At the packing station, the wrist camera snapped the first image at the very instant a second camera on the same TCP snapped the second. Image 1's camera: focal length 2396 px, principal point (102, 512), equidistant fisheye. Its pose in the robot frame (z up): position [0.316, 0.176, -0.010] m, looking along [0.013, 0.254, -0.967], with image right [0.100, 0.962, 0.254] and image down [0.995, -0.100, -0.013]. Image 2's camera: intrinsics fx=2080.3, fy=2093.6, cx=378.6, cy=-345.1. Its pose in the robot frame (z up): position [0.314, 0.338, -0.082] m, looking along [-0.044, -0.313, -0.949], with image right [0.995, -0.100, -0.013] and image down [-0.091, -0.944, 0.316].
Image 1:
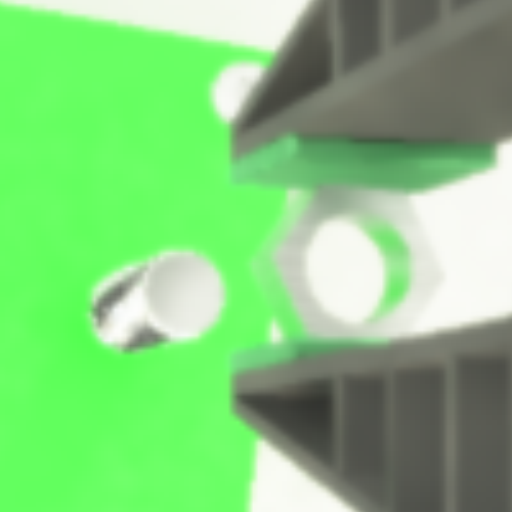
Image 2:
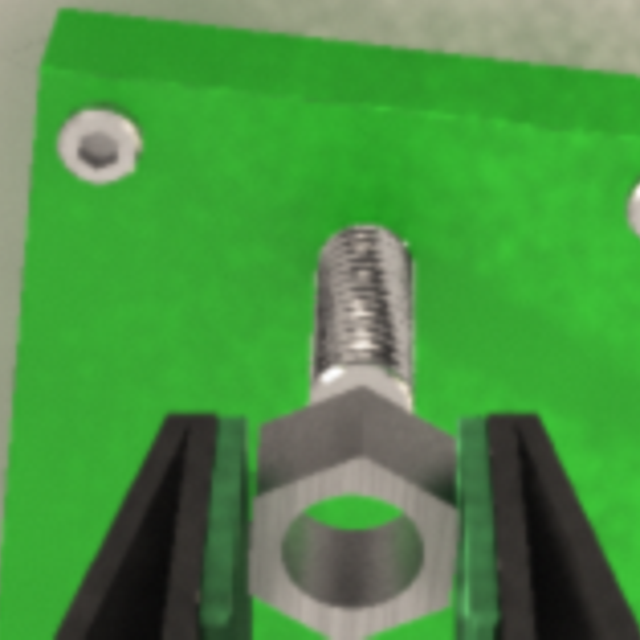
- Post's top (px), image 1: (183, 293)
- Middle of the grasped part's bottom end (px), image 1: (333, 275)
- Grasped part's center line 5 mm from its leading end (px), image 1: (353, 269)
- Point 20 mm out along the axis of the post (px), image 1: (255, 268)
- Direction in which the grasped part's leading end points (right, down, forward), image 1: [-0.23, 0.00, 0.97]
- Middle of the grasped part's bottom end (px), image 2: (354, 474)
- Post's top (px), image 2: (360, 410)
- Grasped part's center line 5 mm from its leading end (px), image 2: (353, 531)
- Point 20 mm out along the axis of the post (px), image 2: (354, 614)
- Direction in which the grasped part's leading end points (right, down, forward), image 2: [0.00, -0.34, 0.94]
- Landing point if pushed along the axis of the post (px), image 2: (359, 318)
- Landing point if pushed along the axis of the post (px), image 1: (269, 295)

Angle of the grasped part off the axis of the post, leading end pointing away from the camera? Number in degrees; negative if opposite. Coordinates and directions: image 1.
2

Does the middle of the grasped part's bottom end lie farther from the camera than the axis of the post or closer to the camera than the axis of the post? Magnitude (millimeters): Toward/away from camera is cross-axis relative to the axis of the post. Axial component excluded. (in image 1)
Farther, 7.5 mm

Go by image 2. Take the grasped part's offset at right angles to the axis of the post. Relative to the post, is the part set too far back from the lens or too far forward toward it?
Too far forward toward the lens, 7.9 mm.

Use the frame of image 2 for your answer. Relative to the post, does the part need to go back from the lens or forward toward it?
Back from the lens, 7.9 mm.
